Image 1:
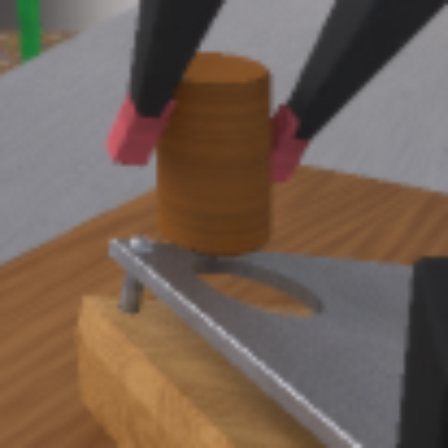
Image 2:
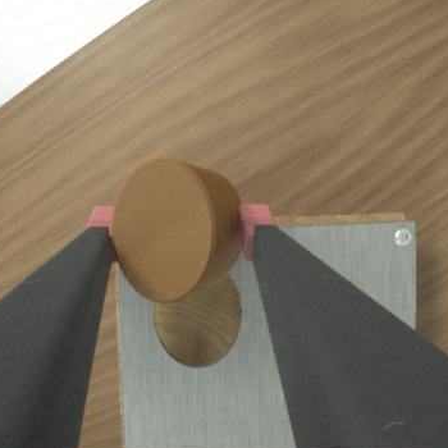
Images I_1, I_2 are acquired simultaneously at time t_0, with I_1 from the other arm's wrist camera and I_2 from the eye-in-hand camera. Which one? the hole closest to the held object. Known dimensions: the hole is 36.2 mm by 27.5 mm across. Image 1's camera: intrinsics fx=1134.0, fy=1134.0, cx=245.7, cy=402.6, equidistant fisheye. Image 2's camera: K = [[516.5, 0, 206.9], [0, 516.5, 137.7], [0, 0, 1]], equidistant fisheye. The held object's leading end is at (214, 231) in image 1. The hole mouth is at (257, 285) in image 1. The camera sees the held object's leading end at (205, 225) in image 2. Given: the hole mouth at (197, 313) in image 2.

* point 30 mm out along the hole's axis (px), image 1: (291, 156)
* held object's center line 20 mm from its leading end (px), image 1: (212, 153)
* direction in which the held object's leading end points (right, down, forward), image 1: [0.01, 0.86, 0.51]
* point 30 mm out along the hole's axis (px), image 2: (201, 334)
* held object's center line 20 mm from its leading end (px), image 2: (186, 227)
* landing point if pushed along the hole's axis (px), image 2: (204, 225)
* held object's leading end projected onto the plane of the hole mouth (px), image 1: (210, 245)

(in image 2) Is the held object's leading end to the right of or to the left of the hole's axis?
right

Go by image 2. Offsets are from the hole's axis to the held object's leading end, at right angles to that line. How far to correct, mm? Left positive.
2.2 mm

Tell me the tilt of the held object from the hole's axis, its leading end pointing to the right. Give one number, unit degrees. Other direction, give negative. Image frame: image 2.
17

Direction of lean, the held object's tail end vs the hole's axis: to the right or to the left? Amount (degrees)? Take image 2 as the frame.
17° left

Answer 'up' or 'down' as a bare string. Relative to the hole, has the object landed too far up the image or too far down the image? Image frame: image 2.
up

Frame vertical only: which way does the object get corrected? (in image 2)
Toward the bottom

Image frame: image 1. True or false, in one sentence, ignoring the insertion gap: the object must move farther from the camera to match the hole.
False, it must not move farther from the camera.
